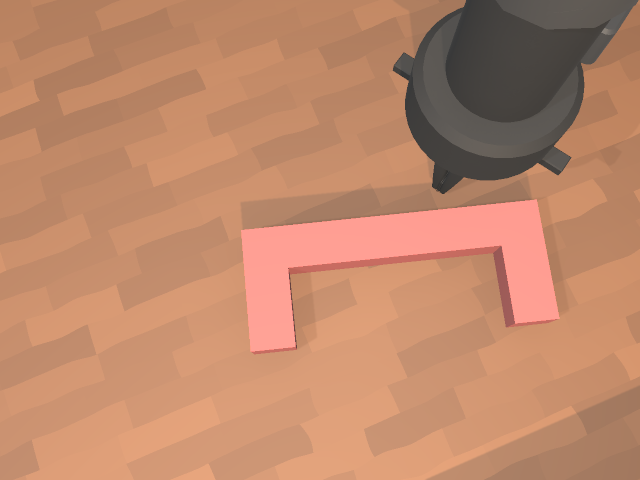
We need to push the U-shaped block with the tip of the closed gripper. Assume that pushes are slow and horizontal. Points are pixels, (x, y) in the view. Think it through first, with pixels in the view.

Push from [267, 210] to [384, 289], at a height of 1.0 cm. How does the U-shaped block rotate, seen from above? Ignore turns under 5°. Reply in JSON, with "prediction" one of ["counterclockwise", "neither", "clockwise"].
Center of mass: [393, 259]
Looking along the push, its line passes 1.8 cm right of the center of mass.
Pushing on the right turns it counterclockwise.
Answer: {"prediction": "counterclockwise"}
